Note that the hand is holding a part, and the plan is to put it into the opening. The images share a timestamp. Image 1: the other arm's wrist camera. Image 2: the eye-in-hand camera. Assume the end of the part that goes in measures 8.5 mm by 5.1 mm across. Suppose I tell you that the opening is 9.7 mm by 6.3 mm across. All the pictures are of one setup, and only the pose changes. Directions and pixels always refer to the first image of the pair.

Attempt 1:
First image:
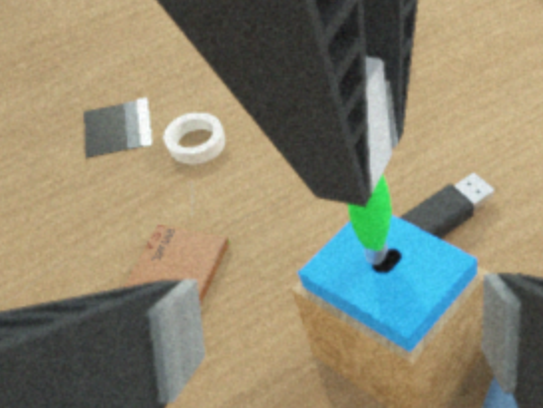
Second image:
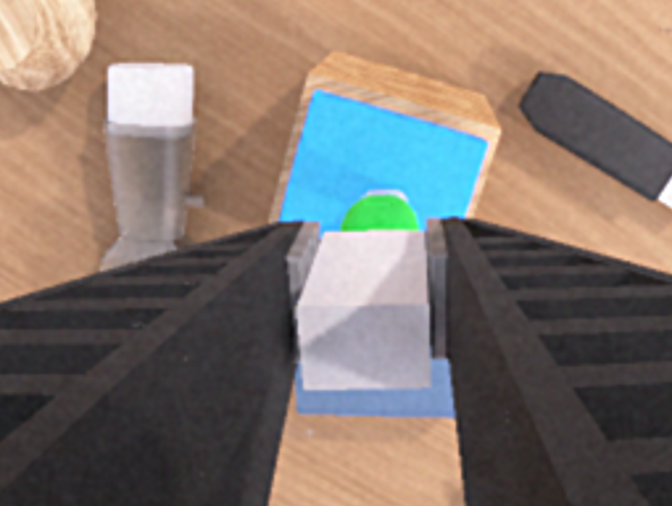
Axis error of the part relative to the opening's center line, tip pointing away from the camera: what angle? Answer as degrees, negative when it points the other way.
+2

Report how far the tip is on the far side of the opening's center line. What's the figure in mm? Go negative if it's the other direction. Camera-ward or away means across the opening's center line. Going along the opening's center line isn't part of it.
+3

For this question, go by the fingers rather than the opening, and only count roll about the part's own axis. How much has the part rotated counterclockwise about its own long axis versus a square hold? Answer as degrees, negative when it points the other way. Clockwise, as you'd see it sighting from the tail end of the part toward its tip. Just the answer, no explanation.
0

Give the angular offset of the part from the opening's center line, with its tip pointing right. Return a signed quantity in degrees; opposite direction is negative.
-2

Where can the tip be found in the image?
(377, 254)

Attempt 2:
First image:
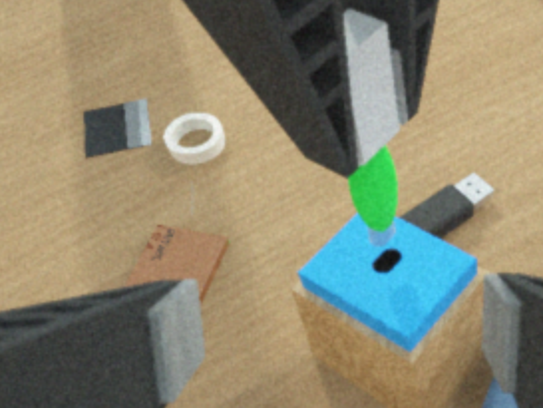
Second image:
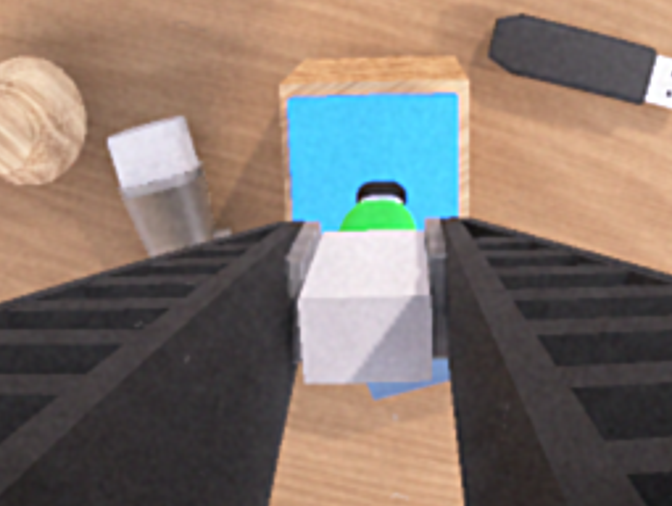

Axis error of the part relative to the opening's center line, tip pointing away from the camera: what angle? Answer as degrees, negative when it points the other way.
0

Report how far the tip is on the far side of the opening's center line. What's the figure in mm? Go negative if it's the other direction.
0

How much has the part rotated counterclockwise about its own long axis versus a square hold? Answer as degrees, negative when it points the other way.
0

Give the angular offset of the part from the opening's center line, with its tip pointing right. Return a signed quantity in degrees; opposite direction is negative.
0

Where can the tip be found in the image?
(382, 236)

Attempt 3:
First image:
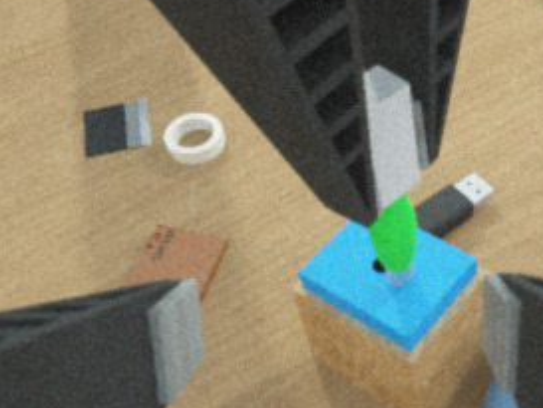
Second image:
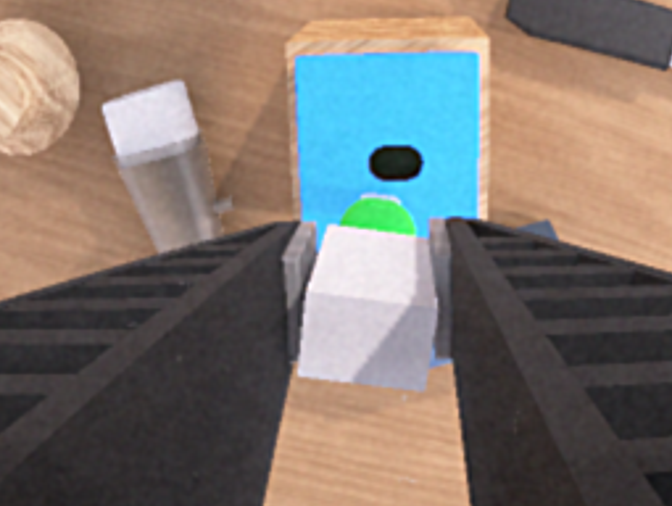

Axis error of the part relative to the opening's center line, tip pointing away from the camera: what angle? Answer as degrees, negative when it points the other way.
-1

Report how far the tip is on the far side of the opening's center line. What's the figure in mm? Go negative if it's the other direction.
-8

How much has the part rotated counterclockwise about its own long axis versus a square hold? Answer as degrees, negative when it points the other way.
-10

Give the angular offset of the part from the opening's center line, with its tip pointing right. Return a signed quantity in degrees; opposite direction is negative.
0

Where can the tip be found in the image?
(401, 276)

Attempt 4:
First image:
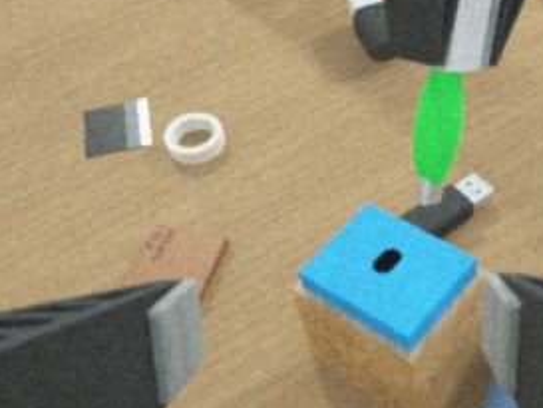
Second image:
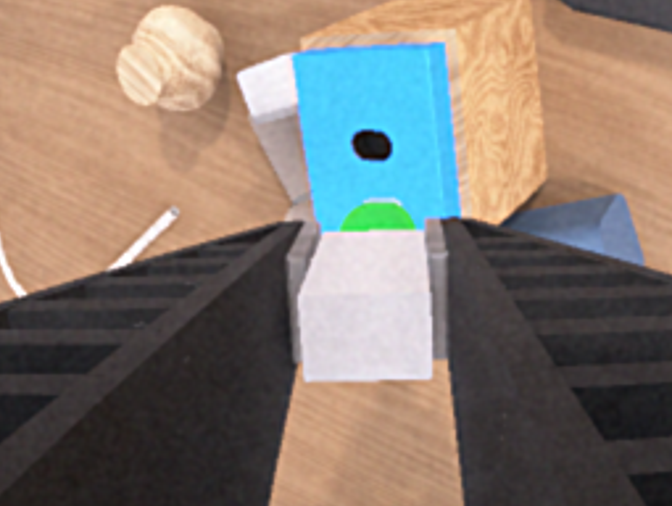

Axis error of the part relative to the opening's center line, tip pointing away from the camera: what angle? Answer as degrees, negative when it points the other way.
-27

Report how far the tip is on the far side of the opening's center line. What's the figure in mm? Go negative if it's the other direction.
+4

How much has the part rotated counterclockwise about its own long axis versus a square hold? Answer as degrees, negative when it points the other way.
0

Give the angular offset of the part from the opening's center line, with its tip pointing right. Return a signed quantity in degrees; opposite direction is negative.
-15

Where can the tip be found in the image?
(427, 201)

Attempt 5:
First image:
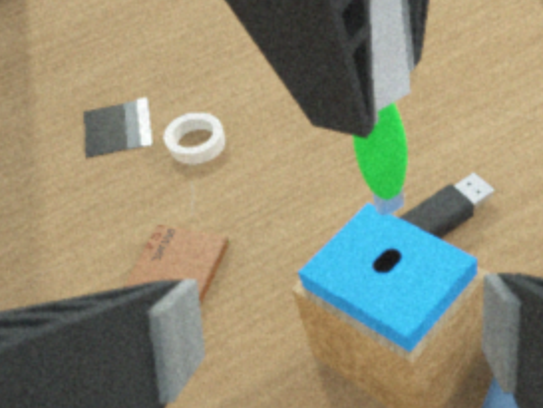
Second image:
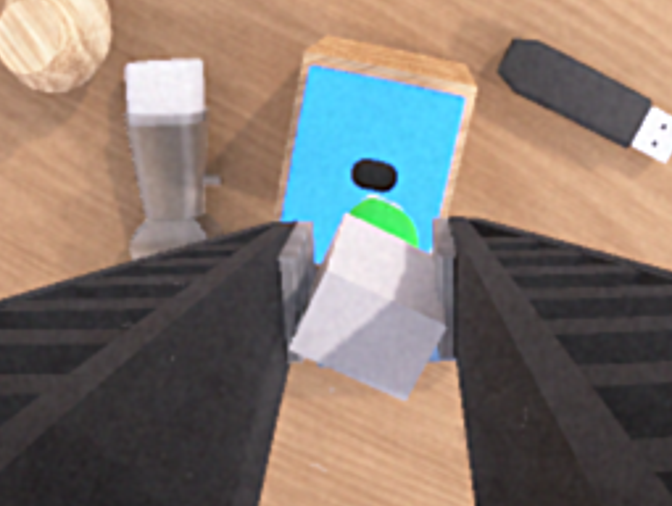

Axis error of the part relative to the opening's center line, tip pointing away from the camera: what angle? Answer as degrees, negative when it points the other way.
0

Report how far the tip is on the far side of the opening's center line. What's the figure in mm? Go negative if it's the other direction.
0

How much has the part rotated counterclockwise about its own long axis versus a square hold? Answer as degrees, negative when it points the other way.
-28

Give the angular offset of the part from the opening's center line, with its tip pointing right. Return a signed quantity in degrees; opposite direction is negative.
0

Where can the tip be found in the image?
(390, 205)

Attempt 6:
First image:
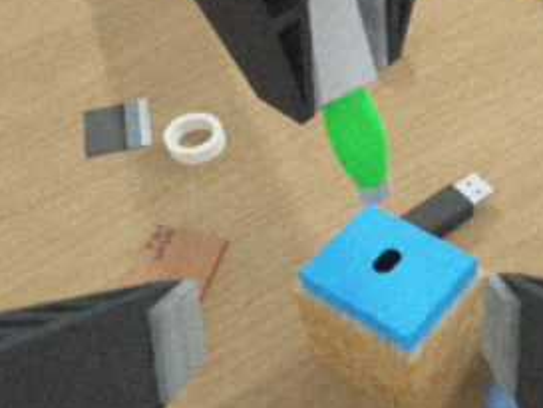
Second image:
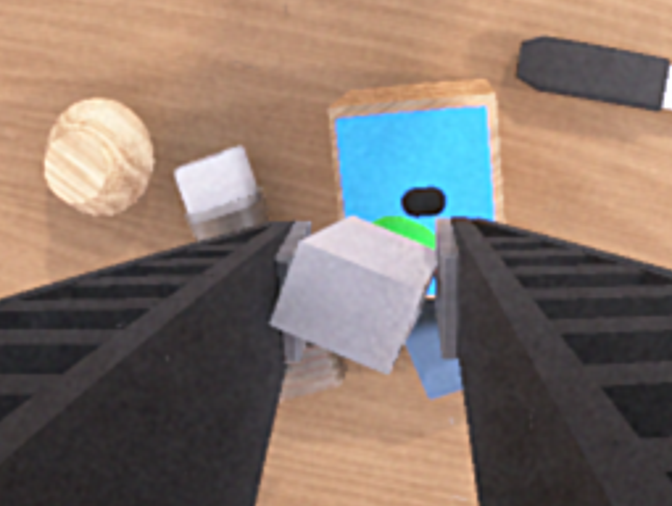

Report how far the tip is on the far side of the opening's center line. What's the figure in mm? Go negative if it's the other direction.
-2

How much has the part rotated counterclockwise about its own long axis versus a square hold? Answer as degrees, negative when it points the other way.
-23

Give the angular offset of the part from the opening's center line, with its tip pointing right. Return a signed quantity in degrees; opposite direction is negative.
+6

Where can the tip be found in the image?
(376, 195)
